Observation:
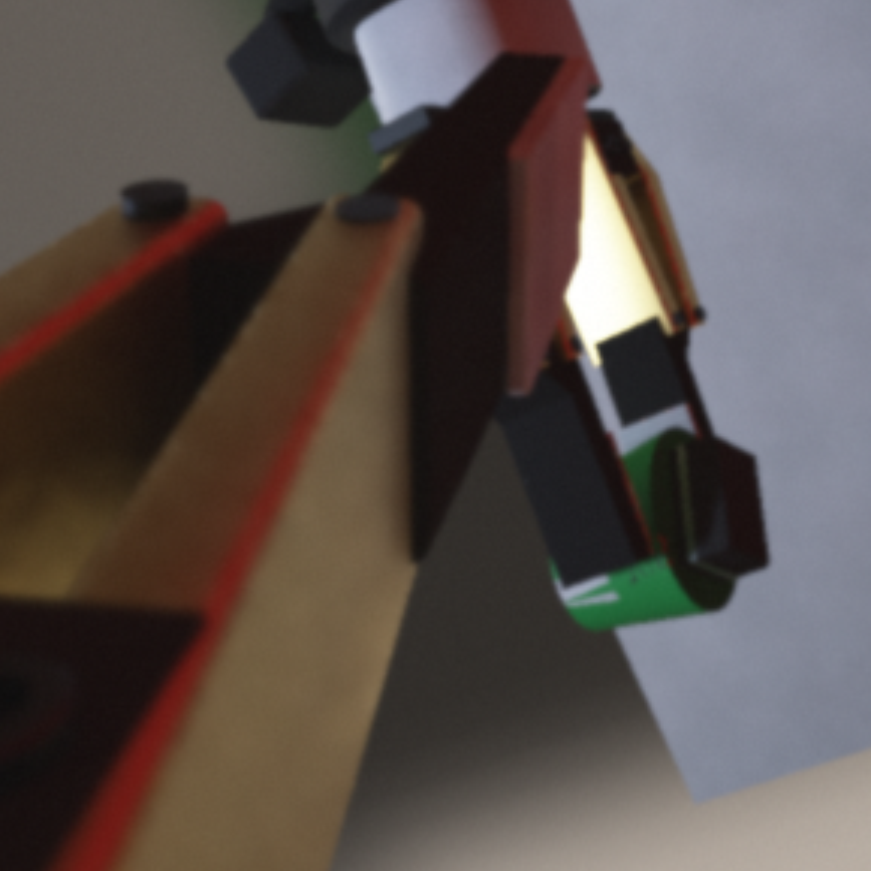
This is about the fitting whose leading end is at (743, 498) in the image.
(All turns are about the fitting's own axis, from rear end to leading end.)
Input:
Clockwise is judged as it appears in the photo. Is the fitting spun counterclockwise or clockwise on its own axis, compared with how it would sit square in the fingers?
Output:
clockwise
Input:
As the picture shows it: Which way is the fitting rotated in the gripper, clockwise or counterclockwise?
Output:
clockwise
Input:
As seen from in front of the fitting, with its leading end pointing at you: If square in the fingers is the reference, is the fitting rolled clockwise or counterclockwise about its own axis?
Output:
clockwise
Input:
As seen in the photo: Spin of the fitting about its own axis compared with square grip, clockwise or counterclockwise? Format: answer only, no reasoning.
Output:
clockwise
